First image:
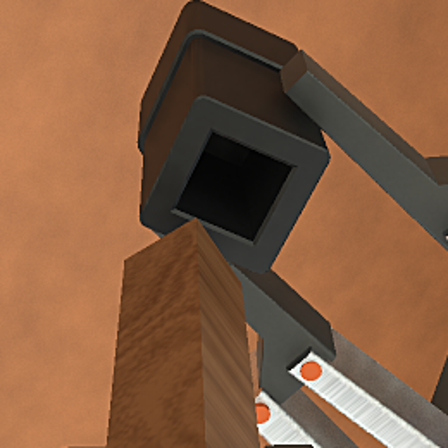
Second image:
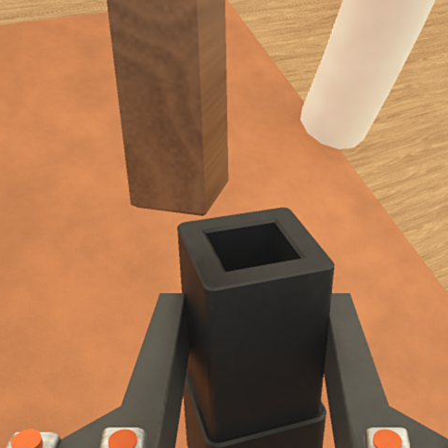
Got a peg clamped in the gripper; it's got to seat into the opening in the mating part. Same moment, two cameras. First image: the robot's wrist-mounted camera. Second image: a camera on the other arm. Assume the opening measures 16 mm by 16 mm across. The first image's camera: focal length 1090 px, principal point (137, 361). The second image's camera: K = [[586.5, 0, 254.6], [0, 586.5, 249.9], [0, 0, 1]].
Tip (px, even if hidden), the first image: (183, 269)
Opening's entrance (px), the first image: (233, 189)
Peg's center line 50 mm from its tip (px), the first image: (184, 424)
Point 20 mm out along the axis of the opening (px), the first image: (239, 233)
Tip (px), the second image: (181, 196)
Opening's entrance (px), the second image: (252, 243)
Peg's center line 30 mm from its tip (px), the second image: (171, 40)
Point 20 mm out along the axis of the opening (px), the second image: (252, 154)
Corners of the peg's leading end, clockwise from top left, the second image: (163, 179), (222, 186), (202, 216), (138, 207)
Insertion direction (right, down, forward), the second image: [-0.01, 0.85, 0.53]
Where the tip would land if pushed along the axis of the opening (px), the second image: (184, 244)
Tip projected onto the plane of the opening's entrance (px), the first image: (182, 243)
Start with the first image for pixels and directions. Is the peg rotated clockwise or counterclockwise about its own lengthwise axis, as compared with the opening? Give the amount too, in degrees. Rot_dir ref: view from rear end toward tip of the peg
Clockwise, 33°
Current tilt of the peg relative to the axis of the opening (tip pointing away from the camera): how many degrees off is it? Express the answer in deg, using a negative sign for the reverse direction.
0
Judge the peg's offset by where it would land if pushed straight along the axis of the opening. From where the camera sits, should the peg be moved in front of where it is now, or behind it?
in front
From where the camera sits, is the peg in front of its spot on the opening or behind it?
behind
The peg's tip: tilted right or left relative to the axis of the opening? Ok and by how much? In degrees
0°
